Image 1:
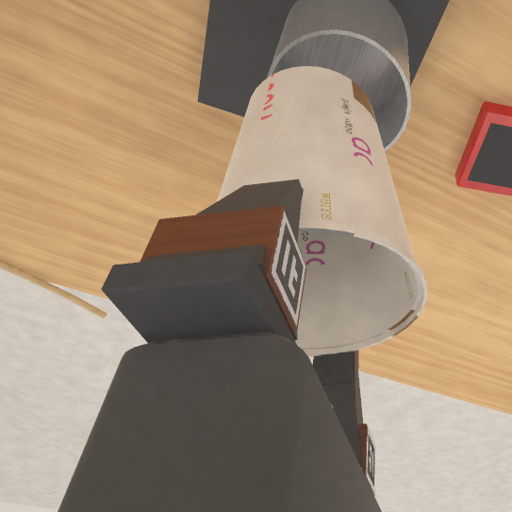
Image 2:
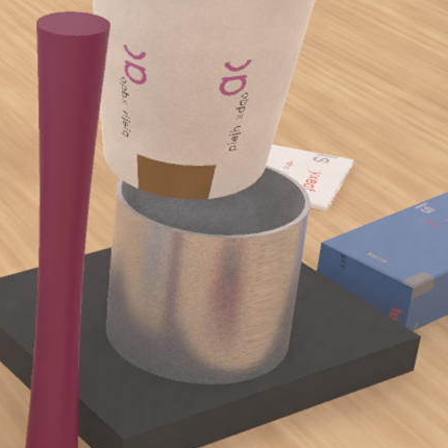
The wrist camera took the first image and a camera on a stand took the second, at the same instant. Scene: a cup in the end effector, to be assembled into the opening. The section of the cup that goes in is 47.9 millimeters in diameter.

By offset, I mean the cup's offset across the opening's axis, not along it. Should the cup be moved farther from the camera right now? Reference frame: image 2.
No
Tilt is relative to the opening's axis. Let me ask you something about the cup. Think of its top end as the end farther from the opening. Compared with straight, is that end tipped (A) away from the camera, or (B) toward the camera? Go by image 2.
B
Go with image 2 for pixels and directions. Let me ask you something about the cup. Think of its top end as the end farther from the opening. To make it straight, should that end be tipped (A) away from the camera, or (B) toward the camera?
A
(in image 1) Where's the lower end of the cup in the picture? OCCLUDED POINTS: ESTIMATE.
(312, 122)
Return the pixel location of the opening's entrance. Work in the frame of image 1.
(338, 104)
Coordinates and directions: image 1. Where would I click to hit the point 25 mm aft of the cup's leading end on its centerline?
(311, 168)
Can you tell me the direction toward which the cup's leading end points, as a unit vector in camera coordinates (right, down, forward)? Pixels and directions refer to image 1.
[-0.08, -0.82, 0.57]
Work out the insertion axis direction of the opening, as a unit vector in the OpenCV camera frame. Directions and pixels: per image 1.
[0.00, -0.74, 0.67]
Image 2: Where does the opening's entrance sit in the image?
(212, 193)
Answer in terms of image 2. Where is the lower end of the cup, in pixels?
(184, 153)
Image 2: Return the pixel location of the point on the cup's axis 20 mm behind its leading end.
(190, 94)
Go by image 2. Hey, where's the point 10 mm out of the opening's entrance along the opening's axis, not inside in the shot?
(215, 162)
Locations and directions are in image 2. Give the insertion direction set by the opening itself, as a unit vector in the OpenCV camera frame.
[0.00, 0.87, 0.50]
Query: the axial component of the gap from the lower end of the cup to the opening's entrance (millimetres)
10.7
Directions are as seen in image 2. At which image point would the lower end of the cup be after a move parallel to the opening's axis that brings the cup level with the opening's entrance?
(181, 185)
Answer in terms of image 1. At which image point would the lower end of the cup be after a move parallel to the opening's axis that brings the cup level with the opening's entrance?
(314, 108)
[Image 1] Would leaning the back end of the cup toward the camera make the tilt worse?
No
